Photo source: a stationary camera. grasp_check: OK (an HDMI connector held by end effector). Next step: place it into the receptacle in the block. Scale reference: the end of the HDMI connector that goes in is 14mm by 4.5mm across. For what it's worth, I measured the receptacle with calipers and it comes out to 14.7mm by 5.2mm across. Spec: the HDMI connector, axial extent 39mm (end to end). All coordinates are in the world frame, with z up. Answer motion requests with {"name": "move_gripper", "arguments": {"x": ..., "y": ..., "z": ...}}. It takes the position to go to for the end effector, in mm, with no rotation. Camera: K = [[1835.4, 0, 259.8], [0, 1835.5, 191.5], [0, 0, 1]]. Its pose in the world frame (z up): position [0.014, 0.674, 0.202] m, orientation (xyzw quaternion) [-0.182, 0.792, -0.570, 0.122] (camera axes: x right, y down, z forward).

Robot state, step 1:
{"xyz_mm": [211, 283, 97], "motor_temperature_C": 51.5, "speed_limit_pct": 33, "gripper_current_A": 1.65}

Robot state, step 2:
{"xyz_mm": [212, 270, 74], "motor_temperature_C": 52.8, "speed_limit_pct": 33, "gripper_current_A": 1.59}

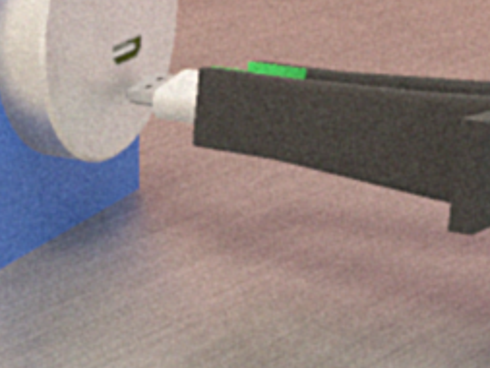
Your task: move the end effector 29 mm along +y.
{"name": "move_gripper", "arguments": {"x": 212, "y": 299, "z": 74}}
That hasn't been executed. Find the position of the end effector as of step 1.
[211, 283, 97]
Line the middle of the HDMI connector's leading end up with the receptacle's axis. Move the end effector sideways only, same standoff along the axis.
{"name": "move_gripper", "arguments": {"x": 212, "y": 271, "z": 84}}
